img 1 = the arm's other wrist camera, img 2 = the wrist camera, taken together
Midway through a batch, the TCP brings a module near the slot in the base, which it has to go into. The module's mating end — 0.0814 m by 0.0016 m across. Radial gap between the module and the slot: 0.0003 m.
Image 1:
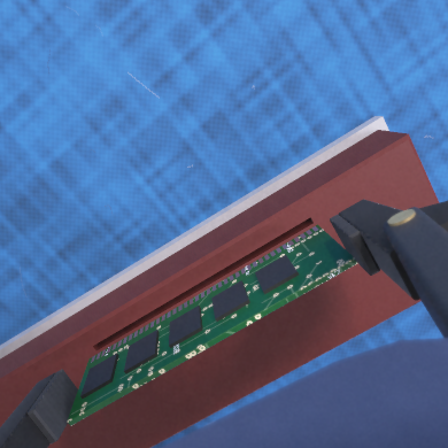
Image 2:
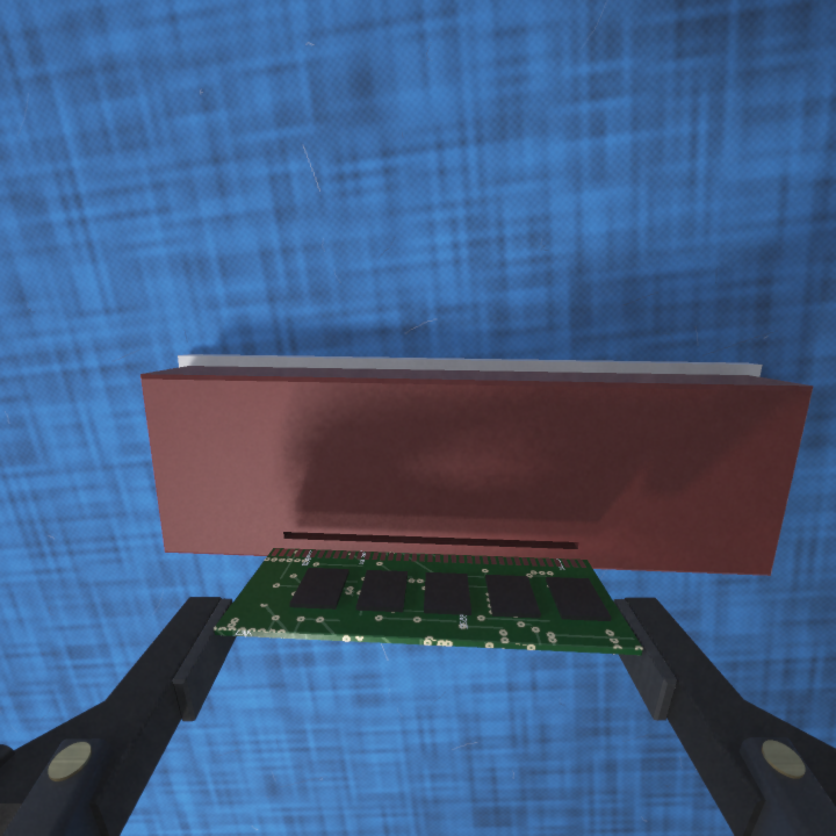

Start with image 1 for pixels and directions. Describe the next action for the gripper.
It's lined up and straight, so guide it straight in.
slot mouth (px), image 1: x=199, y=286
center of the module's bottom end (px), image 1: x=200, y=296
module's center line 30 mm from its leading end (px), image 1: x=205, y=346
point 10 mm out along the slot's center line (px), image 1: x=200, y=299
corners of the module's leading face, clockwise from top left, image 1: x=94, y=355, x=311, y=227, x=314, y=232, x=97, y=359
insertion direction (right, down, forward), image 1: [-0.04, -0.32, 0.95]
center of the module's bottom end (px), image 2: x=427, y=556
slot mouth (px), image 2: x=428, y=540
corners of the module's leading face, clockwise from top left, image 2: x=280, y=547, x=579, y=558, x=578, y=564, x=280, y=553
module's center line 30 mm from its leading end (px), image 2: x=423, y=641
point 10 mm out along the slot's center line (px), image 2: x=427, y=560
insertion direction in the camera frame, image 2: [0.05, -0.22, 0.97]
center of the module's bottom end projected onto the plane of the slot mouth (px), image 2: x=428, y=541
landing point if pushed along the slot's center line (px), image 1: x=199, y=286
